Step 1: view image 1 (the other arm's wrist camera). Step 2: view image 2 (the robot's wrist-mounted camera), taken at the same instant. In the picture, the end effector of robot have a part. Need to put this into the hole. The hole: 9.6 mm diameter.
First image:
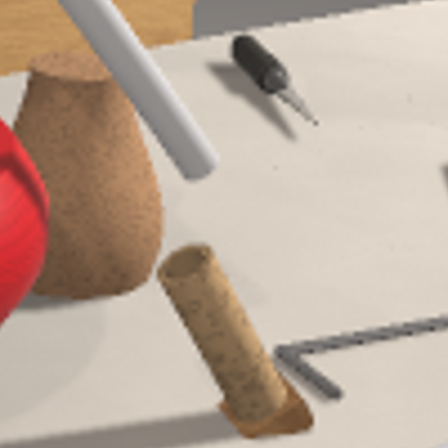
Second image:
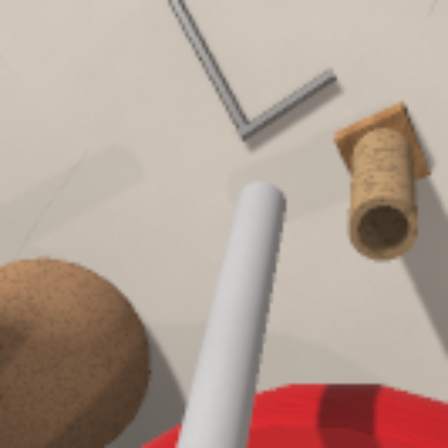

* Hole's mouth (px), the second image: (383,229)
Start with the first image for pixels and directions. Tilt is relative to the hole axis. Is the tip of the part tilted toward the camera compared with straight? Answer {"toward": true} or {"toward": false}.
{"toward": true}
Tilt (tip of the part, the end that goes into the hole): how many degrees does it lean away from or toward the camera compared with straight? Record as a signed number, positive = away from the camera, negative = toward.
-2°
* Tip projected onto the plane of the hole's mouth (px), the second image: (265,190)
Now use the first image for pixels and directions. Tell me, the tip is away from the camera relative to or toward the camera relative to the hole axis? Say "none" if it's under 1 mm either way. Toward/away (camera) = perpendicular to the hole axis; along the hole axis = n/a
Away
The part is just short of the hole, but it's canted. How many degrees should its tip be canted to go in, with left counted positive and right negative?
+5°
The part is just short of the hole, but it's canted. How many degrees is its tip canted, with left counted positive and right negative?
-5°
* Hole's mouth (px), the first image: (184,264)
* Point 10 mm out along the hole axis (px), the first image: (164,228)
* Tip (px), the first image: (201,167)
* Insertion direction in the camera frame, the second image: [0.16, -0.50, 0.85]
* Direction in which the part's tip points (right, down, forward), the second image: [0.16, -0.58, 0.80]
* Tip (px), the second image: (261,204)
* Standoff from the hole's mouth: 7 mm
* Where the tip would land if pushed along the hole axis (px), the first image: (215,193)
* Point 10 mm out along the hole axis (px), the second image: (383,250)
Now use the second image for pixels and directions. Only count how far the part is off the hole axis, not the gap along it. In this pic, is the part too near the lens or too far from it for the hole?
Too near
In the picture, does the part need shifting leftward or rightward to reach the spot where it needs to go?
It needs shifting rightward.
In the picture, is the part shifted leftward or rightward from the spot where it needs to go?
It's shifted leftward.
